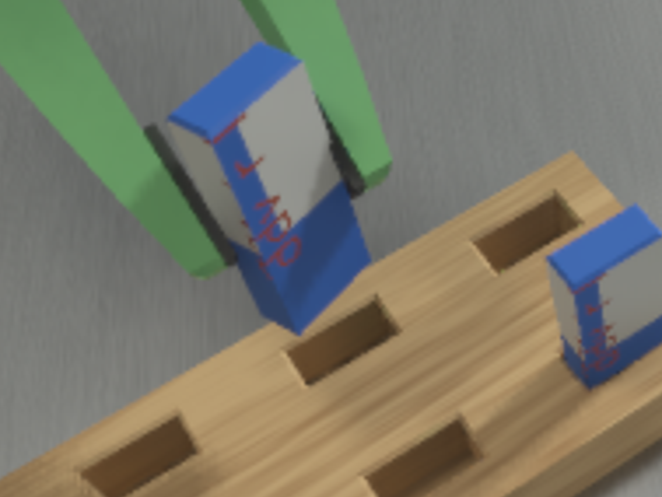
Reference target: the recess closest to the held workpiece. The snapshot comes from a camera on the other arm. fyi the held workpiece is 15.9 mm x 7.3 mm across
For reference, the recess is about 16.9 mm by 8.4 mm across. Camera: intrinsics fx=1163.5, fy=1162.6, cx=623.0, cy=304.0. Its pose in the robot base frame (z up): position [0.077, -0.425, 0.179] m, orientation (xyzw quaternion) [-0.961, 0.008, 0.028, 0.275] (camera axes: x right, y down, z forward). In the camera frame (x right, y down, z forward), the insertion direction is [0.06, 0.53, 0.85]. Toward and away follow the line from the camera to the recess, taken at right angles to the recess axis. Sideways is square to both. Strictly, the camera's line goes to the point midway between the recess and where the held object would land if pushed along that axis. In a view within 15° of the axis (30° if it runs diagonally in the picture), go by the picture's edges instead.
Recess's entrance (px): [340, 340]
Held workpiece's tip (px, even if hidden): [318, 290]
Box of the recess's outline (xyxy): [283, 297, 397, 385]
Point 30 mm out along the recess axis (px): [285, 235]
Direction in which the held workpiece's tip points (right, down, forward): [0.05, 0.61, 0.79]
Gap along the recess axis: 23.4 mm
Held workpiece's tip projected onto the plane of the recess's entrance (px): [358, 368]
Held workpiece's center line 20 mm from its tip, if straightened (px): [275, 208]
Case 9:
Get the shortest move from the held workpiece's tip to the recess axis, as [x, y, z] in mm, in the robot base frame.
[-3.6, 5.3, 0.0]
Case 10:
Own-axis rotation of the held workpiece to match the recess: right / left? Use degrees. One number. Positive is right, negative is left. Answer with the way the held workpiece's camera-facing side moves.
-23
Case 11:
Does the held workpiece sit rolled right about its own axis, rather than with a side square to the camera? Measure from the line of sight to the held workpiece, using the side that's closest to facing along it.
Yes
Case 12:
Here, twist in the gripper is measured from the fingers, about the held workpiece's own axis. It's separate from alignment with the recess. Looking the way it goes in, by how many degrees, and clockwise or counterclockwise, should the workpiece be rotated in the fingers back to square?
It should be rotated 23° clockwise back to square.
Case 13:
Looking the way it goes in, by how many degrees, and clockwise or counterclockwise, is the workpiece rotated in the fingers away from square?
It's rotated 23° counterclockwise away from square.
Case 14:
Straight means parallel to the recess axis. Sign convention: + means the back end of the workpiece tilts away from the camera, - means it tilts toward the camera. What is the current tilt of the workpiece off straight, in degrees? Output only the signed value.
+4
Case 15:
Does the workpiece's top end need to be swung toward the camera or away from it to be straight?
The top end needs to be swung toward the camera.
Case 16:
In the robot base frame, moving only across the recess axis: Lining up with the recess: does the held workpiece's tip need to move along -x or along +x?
-x
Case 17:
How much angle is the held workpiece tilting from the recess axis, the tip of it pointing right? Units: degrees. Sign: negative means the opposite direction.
-3
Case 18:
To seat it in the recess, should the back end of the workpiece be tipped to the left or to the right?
left
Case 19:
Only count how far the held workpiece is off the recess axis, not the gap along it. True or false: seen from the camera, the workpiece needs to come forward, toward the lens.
False
